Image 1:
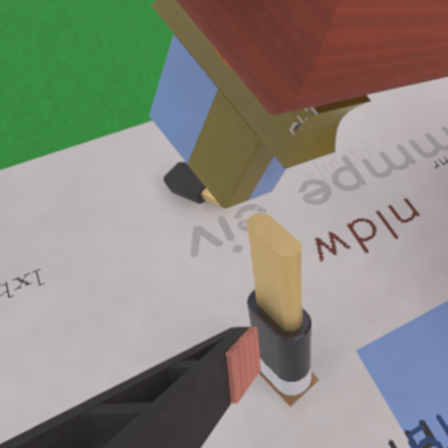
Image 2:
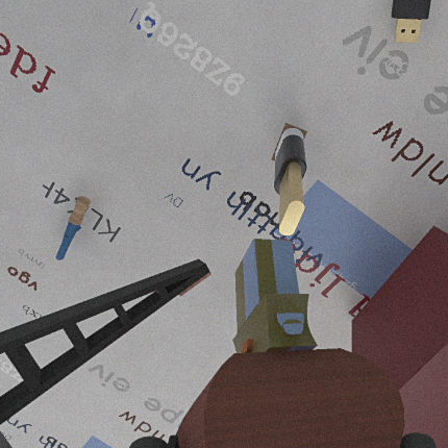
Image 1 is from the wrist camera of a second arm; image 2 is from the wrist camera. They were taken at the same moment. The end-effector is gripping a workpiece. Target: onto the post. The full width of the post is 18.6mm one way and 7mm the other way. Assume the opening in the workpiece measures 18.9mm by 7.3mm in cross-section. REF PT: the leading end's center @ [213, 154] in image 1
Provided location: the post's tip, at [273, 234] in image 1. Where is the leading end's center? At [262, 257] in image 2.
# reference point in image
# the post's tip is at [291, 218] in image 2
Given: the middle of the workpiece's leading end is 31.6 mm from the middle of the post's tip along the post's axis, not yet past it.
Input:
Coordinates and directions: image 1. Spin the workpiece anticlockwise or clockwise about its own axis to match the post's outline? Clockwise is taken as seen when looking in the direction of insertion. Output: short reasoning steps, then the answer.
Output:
Across its leading end, its midline runs from [177, 109] to [250, 200]
Matched to the post, that would run from [179, 109] to [248, 201]
So it's rolled about 2° anticlockwise
So: clockwise

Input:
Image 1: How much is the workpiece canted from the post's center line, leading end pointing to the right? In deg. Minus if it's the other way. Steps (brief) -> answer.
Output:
Leading end at [213, 154]
30 mm back along its center line: [265, 39]
If it were straight, that would be at [187, 8]
The difference has a component of 74.3 px to the right
At about 6.36 px/mm, that's 74.3 / 6.36 = 11.7 mm
Its back end leans asin(11.7 / 30) = 23° that way, so its leading end points to the left
So: -23

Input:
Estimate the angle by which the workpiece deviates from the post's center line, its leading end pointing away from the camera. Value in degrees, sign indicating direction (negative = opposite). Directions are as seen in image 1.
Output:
9

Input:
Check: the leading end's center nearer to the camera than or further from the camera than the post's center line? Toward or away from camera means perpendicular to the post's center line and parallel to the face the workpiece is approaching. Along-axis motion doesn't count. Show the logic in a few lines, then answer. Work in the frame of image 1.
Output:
Image 1: leading end at [213, 154], post at [273, 234]
Image 2: leading end at [262, 257], post at [291, 218]
Let g be the gap along the axis, d the offset away from image 1's camera, and s the offset to the right in image 1
s ≈ -11.4 mm
In image 1 it looks 17.2 mm out along the axis: 0.68 g + 0.73 d + 0.05 s = 17.2
In image 2 it looks 12.9 mm out along the axis: 0.57 g - 0.48 d + 0.66 s = 12.9
Solving: g = 31.6 mm, d = -5.1 mm
So: nearer
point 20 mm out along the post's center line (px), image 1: [269, 177]
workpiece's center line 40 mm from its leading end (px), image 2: [274, 392]
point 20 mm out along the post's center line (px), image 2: [292, 249]
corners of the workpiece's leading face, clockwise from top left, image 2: [253, 237], [292, 240], [269, 273], [234, 273]
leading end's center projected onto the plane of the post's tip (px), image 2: [266, 206]
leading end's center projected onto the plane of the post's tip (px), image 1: [230, 252]

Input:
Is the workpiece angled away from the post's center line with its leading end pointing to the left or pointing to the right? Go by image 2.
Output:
left

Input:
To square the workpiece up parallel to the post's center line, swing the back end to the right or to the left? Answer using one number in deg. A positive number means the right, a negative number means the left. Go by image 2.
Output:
-7
